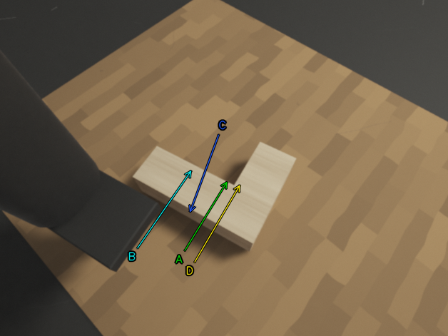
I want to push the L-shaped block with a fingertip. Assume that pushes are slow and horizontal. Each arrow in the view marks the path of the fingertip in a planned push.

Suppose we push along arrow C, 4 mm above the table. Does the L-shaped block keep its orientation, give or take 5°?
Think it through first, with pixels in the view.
The push goes from (218, 134) to (190, 211).
In the view, it goes mostly down.
The center of mass is at (221, 191).
The push's line passes left of the center of mass.
Pushing down, left of the center of mass, turns it counterclockwise.
Answer: No
